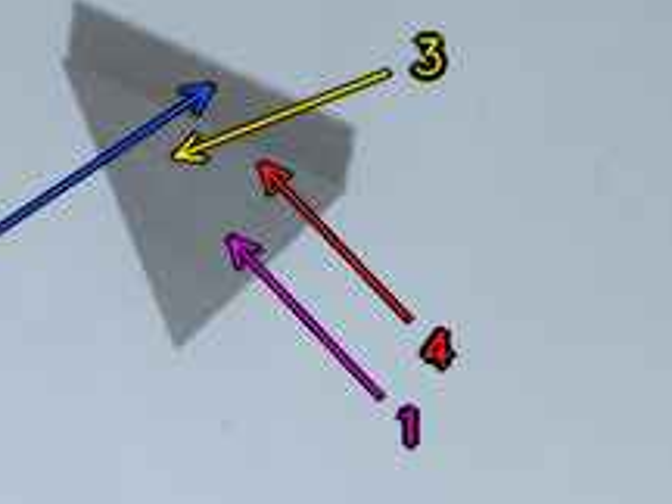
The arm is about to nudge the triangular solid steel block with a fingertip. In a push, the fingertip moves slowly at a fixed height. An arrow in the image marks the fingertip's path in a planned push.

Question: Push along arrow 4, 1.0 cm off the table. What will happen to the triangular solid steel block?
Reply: It slides, and turns counterclockwise by about 30° (seen from above).
